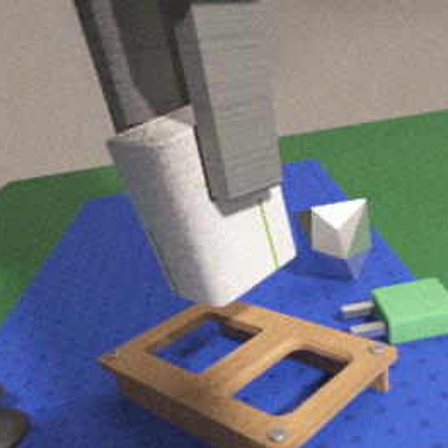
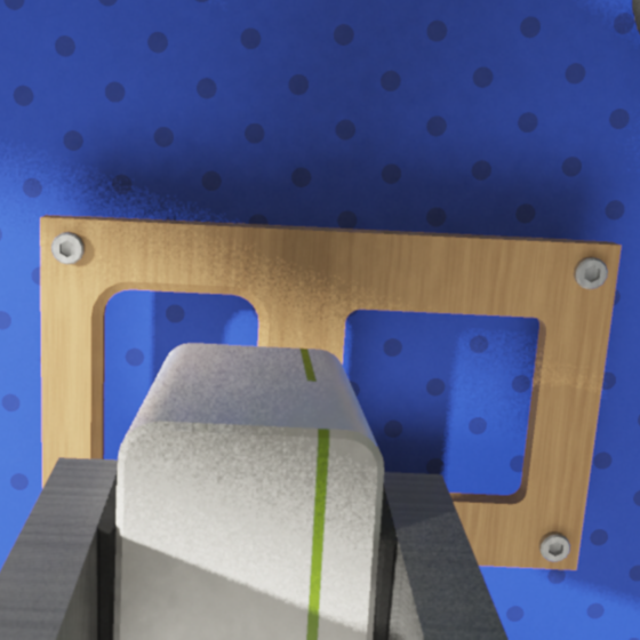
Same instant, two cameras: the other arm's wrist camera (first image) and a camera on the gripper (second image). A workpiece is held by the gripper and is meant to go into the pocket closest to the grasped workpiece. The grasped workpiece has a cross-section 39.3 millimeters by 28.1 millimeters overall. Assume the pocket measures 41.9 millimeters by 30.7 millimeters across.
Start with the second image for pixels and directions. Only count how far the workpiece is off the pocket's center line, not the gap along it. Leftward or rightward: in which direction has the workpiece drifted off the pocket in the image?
Rightward

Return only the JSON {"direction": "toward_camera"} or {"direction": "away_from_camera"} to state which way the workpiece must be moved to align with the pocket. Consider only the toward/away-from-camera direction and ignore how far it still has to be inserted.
{"direction": "away_from_camera"}

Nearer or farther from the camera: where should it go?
farther

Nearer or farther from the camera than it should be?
nearer

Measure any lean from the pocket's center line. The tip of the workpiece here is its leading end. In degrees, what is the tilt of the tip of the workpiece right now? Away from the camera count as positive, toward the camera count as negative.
+5°

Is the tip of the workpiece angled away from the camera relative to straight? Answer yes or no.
yes

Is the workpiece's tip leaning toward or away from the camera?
It's leaning away from the camera.
